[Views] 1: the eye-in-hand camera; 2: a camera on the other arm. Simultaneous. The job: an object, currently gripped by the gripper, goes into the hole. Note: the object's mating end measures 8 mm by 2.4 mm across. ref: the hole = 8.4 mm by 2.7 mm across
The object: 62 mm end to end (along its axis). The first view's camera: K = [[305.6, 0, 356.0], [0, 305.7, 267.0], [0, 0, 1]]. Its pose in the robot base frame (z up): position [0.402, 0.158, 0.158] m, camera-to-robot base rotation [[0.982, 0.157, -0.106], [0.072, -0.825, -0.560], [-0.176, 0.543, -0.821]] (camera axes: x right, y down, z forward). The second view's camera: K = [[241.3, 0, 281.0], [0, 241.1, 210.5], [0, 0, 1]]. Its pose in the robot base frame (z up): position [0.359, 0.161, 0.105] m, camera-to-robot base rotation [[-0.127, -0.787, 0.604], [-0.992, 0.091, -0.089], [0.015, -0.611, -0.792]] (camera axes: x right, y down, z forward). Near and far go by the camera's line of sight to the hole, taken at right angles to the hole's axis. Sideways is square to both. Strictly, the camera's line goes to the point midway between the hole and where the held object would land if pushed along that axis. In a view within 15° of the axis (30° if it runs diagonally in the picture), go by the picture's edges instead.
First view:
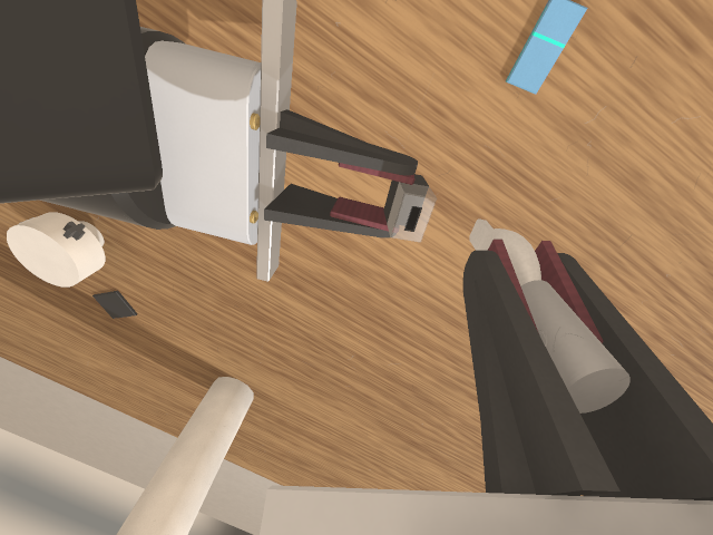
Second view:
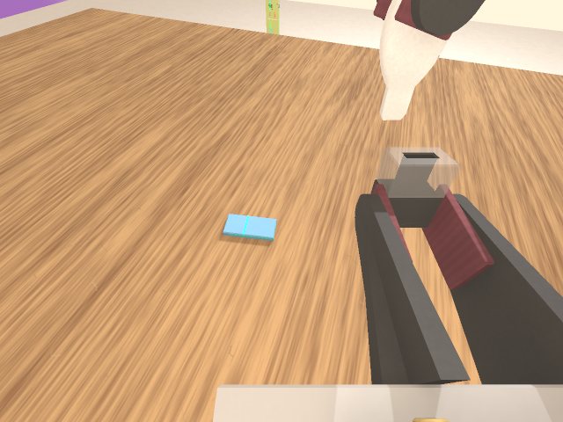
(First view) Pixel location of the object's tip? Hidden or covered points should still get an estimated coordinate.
(475, 228)
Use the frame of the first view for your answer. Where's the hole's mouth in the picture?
(413, 219)
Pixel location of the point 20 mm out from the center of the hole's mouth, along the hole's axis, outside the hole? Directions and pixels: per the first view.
(426, 250)
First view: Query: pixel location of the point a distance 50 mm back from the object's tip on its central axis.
(555, 337)
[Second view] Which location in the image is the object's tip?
(390, 118)
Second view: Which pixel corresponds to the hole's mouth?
(420, 155)
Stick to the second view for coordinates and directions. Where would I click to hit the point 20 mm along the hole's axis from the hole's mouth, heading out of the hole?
(453, 75)
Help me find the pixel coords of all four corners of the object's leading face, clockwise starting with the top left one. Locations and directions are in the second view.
(381, 118), (398, 117), (400, 119), (382, 120)
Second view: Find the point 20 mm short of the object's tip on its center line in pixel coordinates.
(410, 49)
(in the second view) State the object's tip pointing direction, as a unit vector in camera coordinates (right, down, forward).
[0.03, 0.72, 0.69]
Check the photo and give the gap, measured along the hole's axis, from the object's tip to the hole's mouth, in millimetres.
3 mm
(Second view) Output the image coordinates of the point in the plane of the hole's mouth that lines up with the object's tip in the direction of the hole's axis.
(388, 127)
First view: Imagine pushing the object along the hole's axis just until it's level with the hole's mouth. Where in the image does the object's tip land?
(472, 224)
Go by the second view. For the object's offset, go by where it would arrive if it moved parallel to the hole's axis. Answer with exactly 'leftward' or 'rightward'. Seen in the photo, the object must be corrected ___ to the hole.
rightward
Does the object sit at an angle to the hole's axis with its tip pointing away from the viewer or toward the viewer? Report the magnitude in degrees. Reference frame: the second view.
away, 4°
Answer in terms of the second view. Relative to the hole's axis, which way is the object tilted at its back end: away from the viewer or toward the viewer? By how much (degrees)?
toward, 4°
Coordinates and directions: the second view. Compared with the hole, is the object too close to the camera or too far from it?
Too far
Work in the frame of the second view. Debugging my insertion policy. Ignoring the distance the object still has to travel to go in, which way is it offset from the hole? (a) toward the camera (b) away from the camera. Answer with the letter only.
b
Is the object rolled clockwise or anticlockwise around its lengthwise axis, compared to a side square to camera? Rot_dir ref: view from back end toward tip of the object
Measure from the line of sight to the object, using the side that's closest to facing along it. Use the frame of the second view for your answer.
anticlockwise
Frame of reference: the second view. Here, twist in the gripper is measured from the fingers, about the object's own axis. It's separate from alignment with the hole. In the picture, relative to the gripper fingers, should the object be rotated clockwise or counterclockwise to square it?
It should be rotated counterclockwise.
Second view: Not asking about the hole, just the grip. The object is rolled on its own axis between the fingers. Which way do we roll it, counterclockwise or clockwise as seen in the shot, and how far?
Counterclockwise, 10°
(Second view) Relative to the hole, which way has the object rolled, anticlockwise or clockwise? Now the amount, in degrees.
0°
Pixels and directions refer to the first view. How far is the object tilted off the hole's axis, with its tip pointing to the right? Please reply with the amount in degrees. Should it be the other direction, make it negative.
1
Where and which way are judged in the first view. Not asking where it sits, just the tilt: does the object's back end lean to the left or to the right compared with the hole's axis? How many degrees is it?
left, 1°
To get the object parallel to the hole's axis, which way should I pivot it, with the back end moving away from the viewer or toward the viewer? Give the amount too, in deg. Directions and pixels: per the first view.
away, 4°
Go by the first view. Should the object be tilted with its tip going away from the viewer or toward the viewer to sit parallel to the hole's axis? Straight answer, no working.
toward
